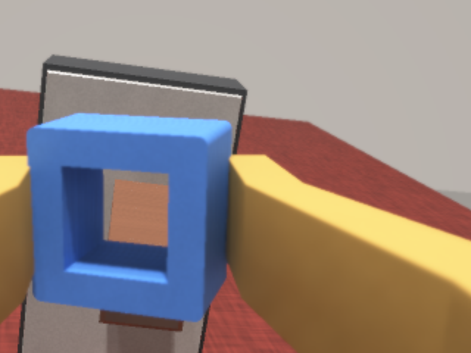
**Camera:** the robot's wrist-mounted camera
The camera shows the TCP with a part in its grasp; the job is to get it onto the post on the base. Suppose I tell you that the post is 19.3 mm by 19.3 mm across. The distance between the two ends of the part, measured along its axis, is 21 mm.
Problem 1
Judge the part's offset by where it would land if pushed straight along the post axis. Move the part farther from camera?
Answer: Yes
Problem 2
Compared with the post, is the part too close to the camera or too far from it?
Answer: Too close
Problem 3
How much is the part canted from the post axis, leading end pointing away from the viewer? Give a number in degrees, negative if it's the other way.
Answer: 3.3
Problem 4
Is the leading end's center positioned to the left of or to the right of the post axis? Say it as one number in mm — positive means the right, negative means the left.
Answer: 2
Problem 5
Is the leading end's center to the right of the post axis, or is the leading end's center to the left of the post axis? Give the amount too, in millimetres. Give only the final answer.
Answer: 2 mm right
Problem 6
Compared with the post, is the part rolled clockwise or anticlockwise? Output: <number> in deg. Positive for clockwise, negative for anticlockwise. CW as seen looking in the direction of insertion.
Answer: -7.6
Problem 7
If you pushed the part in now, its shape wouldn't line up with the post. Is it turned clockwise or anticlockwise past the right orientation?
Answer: It's turned anticlockwise past it.
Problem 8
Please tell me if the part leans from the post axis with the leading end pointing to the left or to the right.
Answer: right
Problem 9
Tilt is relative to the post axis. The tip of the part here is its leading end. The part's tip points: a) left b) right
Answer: b
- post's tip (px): [146, 291]
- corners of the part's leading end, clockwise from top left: [72, 112], [232, 120], [226, 283], [75, 266]
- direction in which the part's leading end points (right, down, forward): [0.30, -0.25, 0.92]
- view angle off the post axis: 23.8°
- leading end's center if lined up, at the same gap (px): [146, 305]
